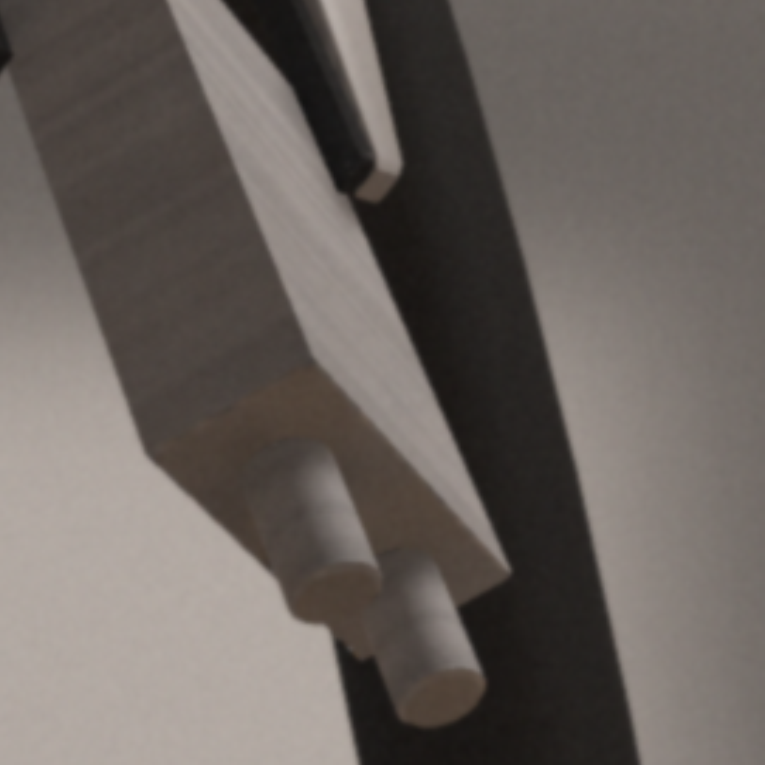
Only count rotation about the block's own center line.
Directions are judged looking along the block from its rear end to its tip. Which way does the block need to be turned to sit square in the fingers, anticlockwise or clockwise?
Clockwise
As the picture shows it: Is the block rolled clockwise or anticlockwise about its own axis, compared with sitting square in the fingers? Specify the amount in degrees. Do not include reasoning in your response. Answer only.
Clockwise, 27.9°
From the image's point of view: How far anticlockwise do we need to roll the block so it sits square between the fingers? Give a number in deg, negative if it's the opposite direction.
27.9
